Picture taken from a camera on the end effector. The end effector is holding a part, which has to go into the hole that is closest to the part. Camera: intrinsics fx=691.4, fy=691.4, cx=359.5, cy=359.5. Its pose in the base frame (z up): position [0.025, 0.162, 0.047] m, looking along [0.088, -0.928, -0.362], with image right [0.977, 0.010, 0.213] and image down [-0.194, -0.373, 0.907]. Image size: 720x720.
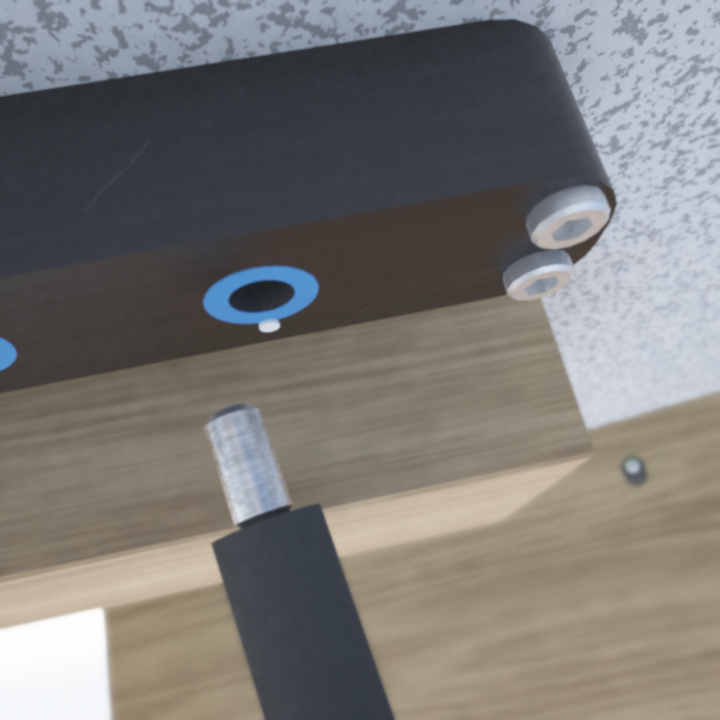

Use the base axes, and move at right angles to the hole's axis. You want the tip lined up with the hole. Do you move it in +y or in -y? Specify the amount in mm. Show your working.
Move right ≈ 4.6 mm, along [1.00, -0.08, 0.00]
Move away from the camera ≈ -6.6 mm, along [-0.08, -1.00, 0.00]
y: 4.6 × -0.08 + -6.6 × -1.0 = 6.2 mm
Answer: +y, 6.2 mm

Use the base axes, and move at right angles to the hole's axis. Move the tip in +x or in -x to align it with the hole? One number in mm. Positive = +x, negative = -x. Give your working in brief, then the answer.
Move right ≈ 4.6 mm, along [1.00, -0.08, 0.00]
Move away from the camera ≈ -6.6 mm, along [-0.08, -1.00, 0.00]
x: 4.6 × 1.0 + -6.6 × -0.08 = 5.1 mm
Answer: 5.1

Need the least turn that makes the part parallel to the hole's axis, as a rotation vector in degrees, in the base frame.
[-6, -8, 0]

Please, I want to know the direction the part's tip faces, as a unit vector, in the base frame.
[-0.14, 0.11, -0.98]

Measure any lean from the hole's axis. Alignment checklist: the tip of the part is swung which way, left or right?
left

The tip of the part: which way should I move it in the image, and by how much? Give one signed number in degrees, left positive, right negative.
-9°

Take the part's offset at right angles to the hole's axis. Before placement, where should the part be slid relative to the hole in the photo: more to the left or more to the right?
It should be slid more to the right.

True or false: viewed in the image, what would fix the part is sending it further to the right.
True

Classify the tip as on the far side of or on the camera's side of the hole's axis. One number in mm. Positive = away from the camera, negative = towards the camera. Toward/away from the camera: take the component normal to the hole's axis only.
6.6

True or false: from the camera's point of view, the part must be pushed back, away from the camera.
False

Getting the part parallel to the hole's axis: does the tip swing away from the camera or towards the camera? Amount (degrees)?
away, 6 degrees

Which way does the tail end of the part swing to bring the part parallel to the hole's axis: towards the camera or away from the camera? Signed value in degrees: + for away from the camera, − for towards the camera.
-6
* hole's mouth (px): (261, 296)
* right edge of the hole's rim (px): (294, 291)
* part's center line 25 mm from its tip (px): (318, 681)
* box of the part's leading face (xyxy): [210, 403, 249, 419]
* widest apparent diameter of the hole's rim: 67 px
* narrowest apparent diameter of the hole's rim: 32 px
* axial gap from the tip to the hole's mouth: 8.0 mm
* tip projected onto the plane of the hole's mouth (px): (218, 335)
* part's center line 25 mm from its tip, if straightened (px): (274, 699)
